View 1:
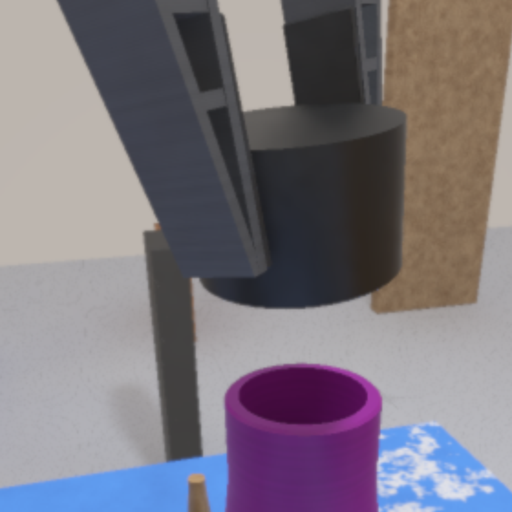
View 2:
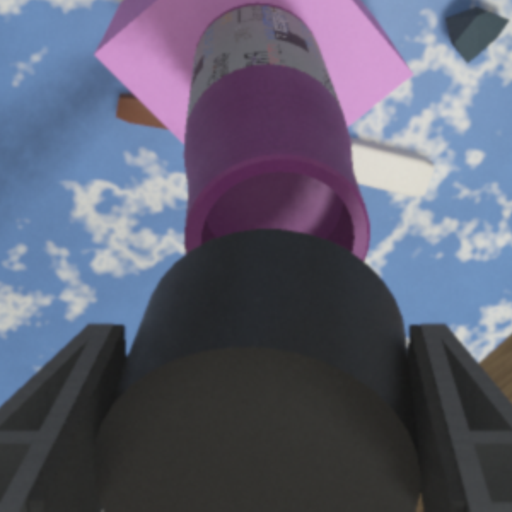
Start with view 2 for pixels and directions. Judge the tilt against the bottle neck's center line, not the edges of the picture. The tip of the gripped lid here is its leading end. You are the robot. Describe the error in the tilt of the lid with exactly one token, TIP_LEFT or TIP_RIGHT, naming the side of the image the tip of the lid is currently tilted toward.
TIP_RIGHT
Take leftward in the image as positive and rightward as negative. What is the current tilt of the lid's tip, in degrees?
-8.0°
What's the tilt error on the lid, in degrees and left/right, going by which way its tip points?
8.0° right
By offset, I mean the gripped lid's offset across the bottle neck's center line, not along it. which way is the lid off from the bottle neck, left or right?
left
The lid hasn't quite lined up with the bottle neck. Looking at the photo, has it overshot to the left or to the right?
It has overshot to the left.
